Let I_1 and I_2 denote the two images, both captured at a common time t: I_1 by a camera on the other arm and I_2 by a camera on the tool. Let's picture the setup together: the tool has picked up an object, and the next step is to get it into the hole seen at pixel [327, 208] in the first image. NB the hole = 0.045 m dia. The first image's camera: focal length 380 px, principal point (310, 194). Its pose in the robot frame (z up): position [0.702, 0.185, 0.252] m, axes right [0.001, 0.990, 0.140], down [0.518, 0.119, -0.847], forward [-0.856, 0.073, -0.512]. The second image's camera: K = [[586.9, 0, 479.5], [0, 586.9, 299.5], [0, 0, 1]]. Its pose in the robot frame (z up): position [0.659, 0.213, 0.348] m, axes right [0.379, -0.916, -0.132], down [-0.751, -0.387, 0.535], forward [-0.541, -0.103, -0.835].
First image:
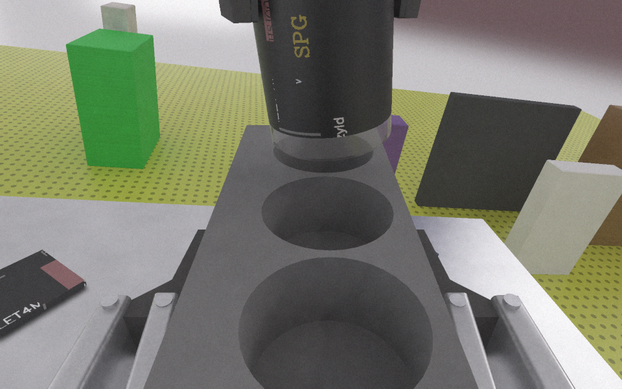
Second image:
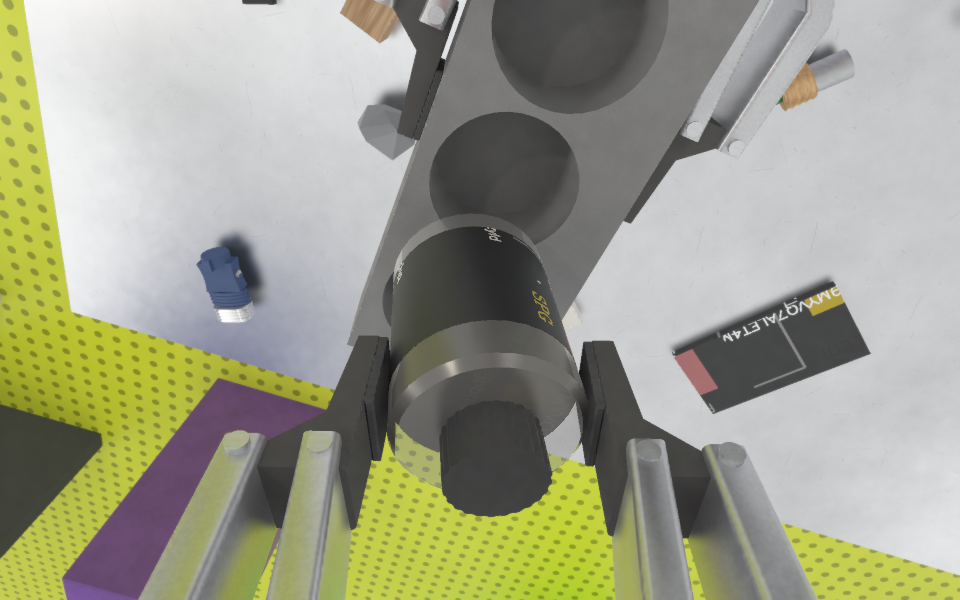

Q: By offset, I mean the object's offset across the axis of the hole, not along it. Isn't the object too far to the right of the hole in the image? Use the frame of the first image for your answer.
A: Yes
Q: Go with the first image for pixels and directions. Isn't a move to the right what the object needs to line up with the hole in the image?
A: No
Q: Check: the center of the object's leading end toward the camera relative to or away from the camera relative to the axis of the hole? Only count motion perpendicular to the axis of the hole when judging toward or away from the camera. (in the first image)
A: away
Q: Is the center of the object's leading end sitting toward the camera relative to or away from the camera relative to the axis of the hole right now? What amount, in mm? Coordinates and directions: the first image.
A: away, 23.8 mm
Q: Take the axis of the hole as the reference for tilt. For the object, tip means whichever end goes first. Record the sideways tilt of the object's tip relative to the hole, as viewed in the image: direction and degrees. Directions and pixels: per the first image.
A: Right, 5.2°
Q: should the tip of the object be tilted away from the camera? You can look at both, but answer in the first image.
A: no
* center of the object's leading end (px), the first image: (330, 135)
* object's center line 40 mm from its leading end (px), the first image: (322, 19)
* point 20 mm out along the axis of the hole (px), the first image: (328, 155)
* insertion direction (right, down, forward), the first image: [0.00, 0.85, 0.52]
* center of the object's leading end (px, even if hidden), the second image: (468, 276)
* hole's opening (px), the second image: (504, 186)
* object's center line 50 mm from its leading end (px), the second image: (485, 397)
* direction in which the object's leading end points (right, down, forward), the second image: [-0.09, -0.59, 0.80]
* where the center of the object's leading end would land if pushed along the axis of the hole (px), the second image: (469, 248)
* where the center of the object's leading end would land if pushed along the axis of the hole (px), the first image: (329, 174)
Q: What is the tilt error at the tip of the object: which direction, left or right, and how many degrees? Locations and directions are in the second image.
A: Left, 5.4°
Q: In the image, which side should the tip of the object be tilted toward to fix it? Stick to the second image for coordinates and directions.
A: Right
